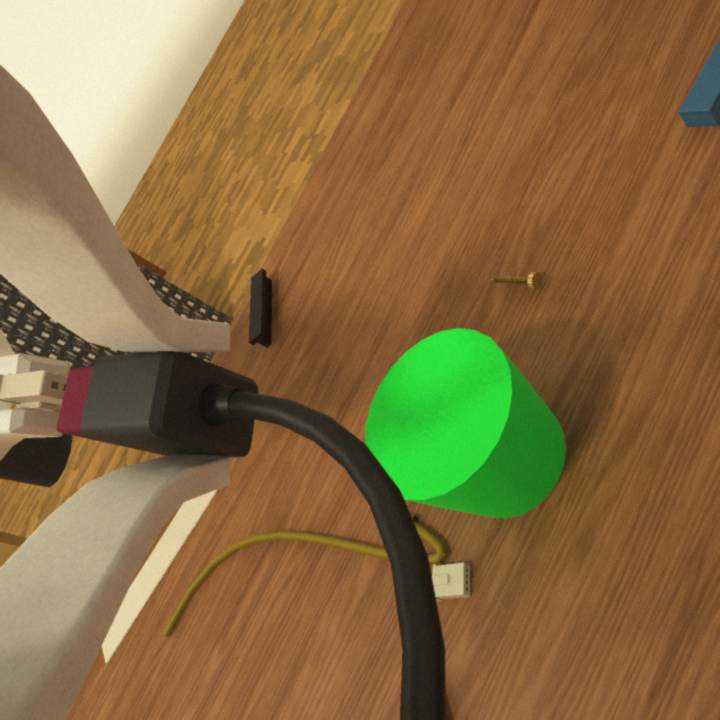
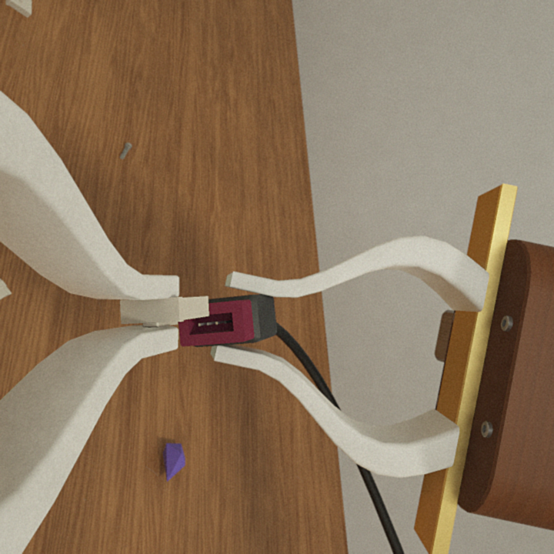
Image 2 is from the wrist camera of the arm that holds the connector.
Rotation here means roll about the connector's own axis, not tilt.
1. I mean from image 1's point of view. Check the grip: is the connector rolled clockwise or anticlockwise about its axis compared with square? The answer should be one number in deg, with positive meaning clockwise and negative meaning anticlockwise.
4.3
